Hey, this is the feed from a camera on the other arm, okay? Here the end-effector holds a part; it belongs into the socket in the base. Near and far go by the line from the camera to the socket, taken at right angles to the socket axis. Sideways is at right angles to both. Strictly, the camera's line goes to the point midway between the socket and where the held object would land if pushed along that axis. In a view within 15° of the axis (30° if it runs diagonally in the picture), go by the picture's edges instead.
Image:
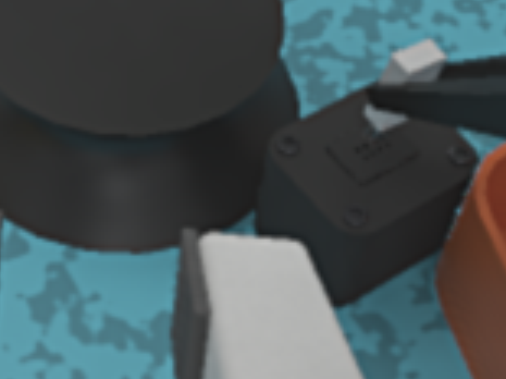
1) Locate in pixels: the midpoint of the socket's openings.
(373, 147)

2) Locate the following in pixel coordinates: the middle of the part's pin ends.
(380, 132)

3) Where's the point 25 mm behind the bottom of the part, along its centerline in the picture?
(414, 66)

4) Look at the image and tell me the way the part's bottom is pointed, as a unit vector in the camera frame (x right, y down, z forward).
[-0.12, 0.59, 0.80]

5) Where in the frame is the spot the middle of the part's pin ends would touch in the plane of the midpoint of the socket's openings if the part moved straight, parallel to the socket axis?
(376, 143)

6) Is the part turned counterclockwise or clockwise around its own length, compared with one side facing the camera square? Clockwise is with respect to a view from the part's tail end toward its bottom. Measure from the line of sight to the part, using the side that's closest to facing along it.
clockwise

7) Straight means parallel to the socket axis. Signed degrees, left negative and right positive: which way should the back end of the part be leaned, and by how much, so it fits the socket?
-6°

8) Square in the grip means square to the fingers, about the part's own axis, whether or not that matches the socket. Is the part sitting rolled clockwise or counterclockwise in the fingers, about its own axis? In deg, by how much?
Can't tell exactly from this view: probably between 19° clockwise and 10° counterclockwise. I'd look again from closer, or from another side.

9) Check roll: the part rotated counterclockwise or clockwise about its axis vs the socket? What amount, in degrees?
Hard to tell from this view: somewhere between 19° clockwise and 10° counterclockwise. A closer look or another angle would help.
